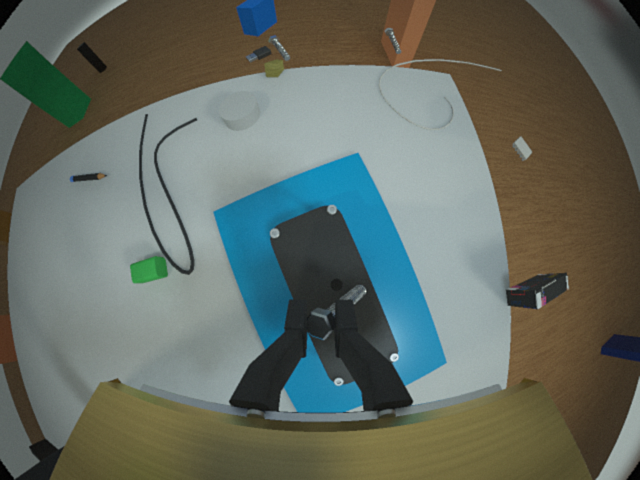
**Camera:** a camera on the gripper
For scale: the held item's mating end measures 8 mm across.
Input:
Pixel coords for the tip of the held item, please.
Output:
(360, 290)

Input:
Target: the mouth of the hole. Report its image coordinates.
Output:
(336, 284)

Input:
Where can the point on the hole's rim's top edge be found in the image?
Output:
(336, 278)

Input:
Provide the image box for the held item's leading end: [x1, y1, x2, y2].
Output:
[354, 284, 366, 296]

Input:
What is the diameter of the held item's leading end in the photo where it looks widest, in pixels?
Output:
12

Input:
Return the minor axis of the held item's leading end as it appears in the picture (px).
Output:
11

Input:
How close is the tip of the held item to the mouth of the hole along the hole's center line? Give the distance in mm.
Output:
Unclear when looking along the axis: roughly 0 to 18 mm. A look from the side would settle it.

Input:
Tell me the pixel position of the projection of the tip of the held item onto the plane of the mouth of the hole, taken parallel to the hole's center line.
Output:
(357, 289)

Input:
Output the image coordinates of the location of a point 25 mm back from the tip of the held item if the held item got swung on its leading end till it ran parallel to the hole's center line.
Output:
(368, 293)

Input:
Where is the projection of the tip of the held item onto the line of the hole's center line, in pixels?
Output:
(337, 285)

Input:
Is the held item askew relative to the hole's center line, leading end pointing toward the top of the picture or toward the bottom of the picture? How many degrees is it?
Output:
13 deg up

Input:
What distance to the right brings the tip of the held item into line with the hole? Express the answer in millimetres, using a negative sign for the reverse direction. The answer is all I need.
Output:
-14.6

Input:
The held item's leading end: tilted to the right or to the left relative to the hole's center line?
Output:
Right

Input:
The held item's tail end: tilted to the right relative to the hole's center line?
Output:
No

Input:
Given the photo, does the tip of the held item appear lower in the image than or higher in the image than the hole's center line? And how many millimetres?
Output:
3.5 mm lower

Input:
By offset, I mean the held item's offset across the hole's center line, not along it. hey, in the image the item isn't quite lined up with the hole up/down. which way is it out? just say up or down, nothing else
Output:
down

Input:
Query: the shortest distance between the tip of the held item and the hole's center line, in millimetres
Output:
15.0
